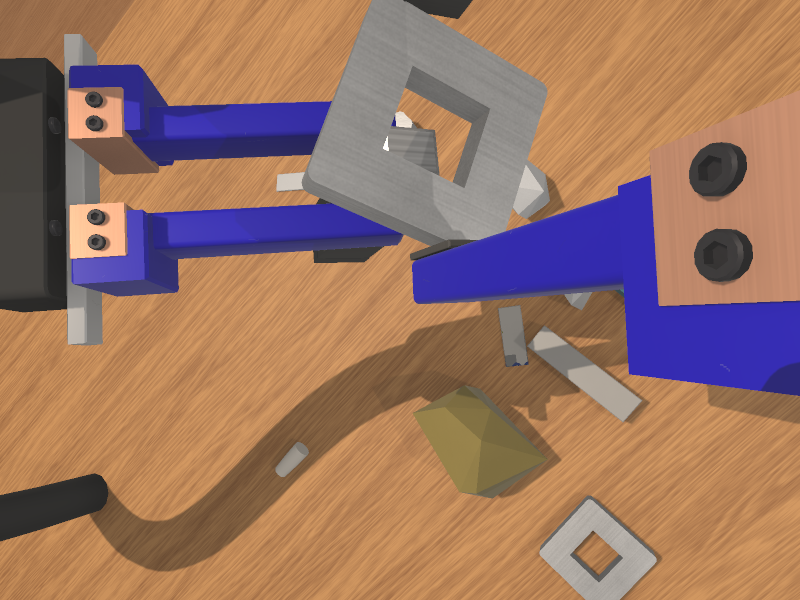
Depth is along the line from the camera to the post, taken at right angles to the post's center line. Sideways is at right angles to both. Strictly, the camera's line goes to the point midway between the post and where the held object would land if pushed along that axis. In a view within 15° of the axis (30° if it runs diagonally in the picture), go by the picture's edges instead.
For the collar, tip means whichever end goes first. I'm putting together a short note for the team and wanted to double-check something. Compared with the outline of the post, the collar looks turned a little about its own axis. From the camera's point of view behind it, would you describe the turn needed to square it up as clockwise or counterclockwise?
Counterclockwise

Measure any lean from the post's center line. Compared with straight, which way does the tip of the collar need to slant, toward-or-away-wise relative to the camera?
Toward the camera

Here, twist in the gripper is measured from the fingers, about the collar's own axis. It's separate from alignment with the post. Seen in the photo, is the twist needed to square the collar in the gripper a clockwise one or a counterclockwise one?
It's a counterclockwise twist.

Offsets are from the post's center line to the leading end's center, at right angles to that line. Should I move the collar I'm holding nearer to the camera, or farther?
I should move it farther.

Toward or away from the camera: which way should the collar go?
Away from the camera
